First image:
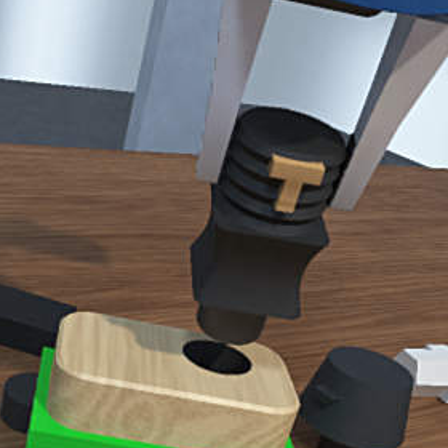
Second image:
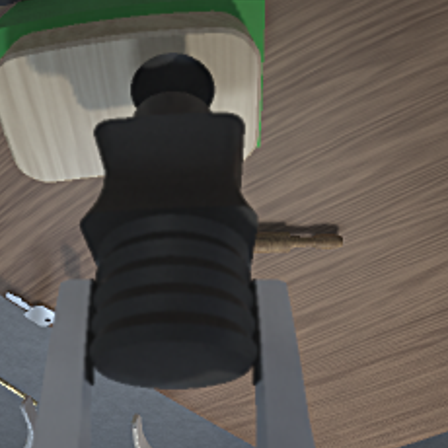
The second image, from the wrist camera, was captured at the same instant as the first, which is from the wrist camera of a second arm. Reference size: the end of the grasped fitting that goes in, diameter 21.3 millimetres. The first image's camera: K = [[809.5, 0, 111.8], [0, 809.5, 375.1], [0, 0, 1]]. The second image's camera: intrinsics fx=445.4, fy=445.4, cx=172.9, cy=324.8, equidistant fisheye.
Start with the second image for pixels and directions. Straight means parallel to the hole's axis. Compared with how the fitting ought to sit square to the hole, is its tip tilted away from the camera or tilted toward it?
Toward it

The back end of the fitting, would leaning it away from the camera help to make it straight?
No
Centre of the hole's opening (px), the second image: [172, 91]

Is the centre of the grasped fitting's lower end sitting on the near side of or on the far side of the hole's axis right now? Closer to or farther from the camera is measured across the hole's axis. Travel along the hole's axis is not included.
Far side

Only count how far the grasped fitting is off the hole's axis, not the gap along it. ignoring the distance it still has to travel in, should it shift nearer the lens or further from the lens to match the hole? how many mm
nearer the lens, 2.9 mm
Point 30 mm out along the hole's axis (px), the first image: [242, 272]
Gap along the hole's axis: 13.2 mm
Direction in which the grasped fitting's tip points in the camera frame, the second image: [0.00, -0.92, 0.39]
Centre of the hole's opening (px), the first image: [217, 357]
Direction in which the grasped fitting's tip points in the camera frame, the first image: [-0.17, 0.74, 0.65]
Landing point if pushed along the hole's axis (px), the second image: [172, 100]
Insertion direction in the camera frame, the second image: [-0.01, -0.82, 0.57]
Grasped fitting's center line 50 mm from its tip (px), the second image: [173, 293]
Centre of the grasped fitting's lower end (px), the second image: [173, 121]
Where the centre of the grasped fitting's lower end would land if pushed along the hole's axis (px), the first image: [217, 361]
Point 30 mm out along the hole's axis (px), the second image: [174, 145]
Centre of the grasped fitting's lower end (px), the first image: [228, 324]

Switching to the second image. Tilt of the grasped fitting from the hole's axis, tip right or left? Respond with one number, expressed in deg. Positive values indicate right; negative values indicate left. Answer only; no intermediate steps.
1.1

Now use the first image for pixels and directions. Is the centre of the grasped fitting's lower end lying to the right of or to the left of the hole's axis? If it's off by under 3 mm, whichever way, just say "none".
none
